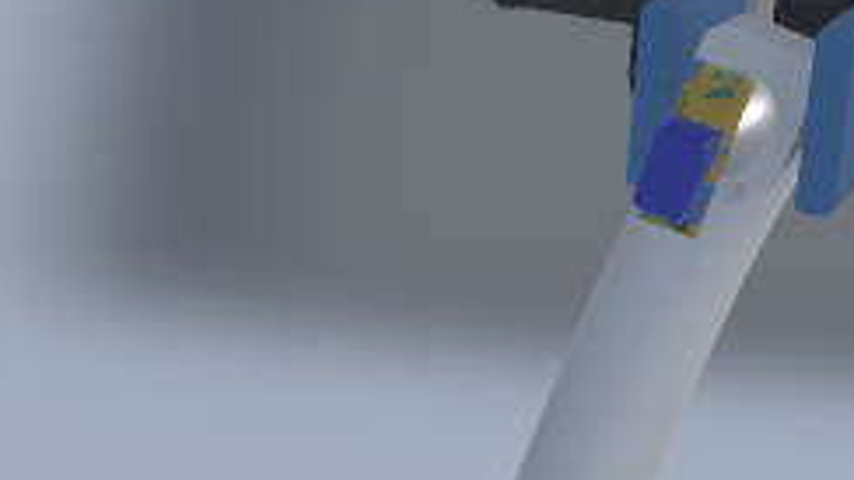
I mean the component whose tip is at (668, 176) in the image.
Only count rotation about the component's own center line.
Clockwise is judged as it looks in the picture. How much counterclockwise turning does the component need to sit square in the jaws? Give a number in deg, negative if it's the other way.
14
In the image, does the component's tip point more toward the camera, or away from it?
Toward
